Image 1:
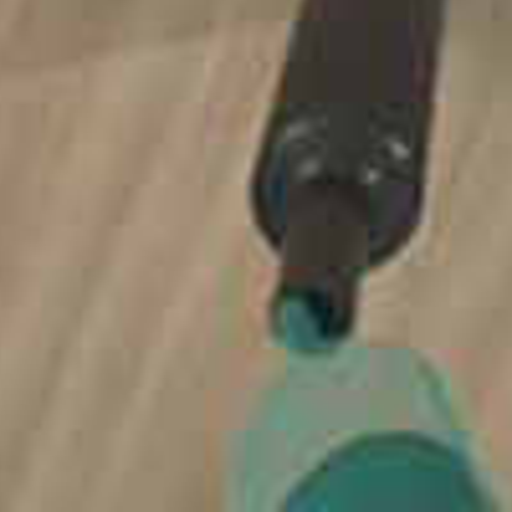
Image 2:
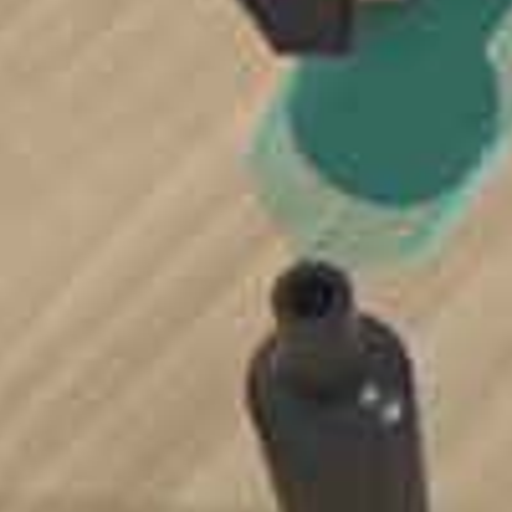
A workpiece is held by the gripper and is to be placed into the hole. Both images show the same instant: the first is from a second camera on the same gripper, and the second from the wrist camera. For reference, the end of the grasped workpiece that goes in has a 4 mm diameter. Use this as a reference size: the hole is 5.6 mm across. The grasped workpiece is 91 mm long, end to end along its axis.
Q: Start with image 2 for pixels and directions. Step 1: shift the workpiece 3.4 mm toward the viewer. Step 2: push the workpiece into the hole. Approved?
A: No. Swing the workpiece's back end 18 degrees to the left and 10 degrees away from the viewer, pivoting on its tip. Then make that move, and push it straight in.
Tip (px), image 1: (290, 314)
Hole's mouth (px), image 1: (312, 316)
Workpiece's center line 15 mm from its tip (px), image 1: (326, 410)
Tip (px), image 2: (303, 249)
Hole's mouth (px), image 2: (311, 296)
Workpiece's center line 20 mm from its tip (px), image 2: (351, 170)
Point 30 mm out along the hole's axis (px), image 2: (280, 147)
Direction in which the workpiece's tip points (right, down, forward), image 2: [-0.33, 0.43, 0.84]
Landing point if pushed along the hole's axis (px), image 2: (307, 269)
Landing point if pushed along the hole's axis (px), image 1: (296, 287)
